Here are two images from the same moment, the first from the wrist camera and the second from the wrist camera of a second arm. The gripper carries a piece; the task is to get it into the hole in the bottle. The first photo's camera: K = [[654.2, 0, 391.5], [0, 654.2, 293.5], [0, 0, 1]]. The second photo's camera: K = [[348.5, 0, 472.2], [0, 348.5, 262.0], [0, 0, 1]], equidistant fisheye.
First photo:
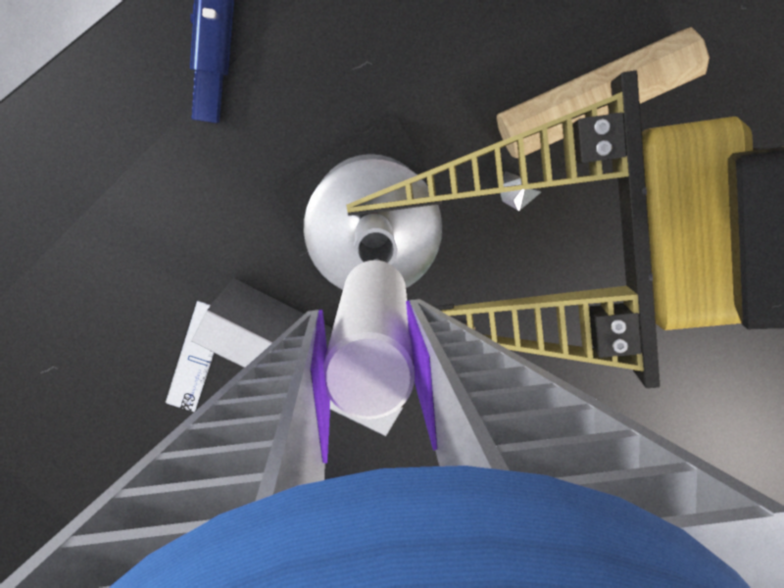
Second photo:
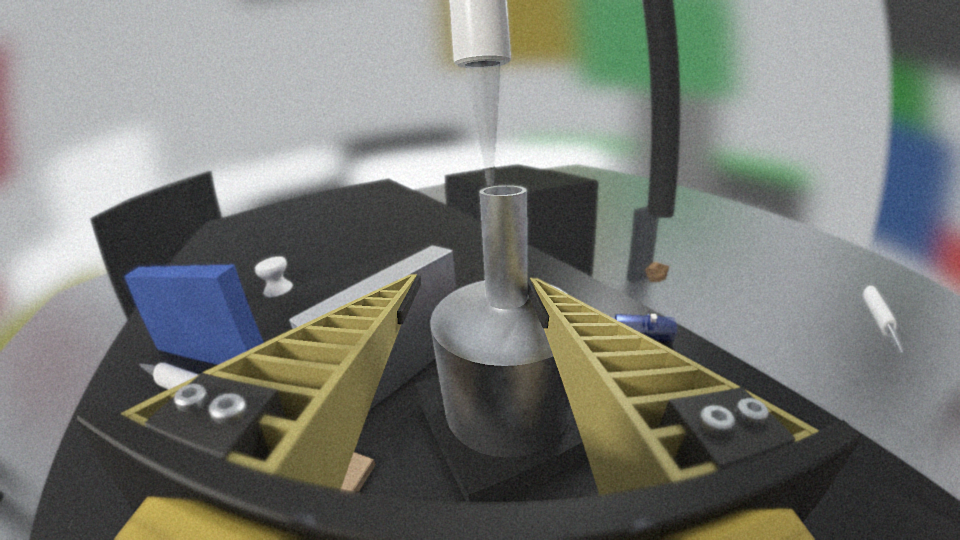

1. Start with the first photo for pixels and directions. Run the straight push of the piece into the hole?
Not yet. Tilt the piece's back end 2° to the right, pivoting on its tip. Shift the piece 4.3 mm toward the top of the picture. Then slide it straight in.

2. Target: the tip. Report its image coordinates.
[377, 262]

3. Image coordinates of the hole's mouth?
[375, 249]

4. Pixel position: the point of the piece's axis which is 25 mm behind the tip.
[376, 277]

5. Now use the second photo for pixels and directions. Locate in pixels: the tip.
[490, 185]

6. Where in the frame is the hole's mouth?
[503, 190]

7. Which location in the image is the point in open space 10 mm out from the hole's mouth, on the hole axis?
[501, 162]

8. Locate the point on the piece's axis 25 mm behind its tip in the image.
[486, 112]

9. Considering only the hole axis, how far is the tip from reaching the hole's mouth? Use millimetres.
2.0 mm

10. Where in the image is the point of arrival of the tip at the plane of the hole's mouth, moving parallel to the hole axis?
[490, 190]

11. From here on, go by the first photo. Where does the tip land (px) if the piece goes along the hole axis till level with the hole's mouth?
[377, 261]
